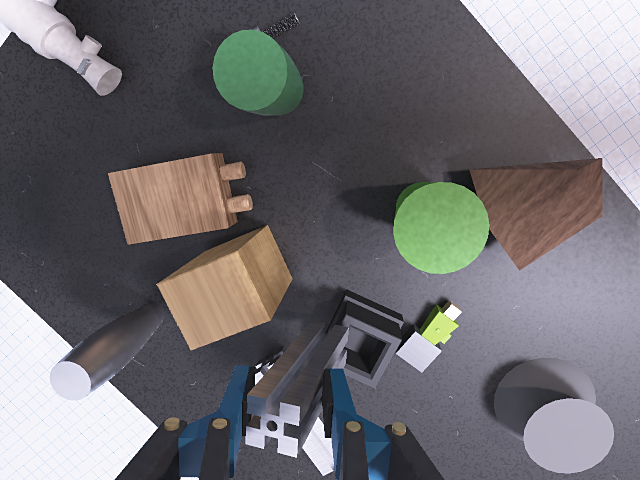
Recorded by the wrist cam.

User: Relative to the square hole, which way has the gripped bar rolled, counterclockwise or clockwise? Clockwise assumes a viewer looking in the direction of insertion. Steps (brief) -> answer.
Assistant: Across its leading end, its midline runs from (310, 338) to (347, 345)
Matched to the square hole, that would run from (312, 332) to (345, 351)
So it's rolled about 21° counterclockwise
Answer: counterclockwise
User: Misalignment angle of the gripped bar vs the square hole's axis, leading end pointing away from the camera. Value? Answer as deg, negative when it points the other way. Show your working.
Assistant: Leading end at (328, 341)
50 mm back along its center line: (296, 389)
If it were straight, that would be at (319, 396)
The difference has a component of 3.2 px toward the camera
At about 2.17 px/mm, that's 3.2 / 2.17 = 1.5 mm
Its rear end leans asin(1.5 / 50) = 2° that way, so its leading end points away from the camera
Answer: 2
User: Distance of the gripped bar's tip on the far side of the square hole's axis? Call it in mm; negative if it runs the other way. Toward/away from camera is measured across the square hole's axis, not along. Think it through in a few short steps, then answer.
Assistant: Leading end at (328, 341), square hole at (360, 352)
Gap along the axis ≈ 2.8 mm
Pushed straight in, it lands at (329, 339)
Its miss has a component of 9.4 px toward the camera
Scale that way ≈ 1.74 px/mm
Offset = 9.4 / 1.74 = 5.4 mm
Answer: -5.4
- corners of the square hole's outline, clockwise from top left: (351, 328), (386, 344), (370, 376), (335, 360)
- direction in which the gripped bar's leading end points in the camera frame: [0.28, -0.17, 0.94]
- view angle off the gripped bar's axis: 28°
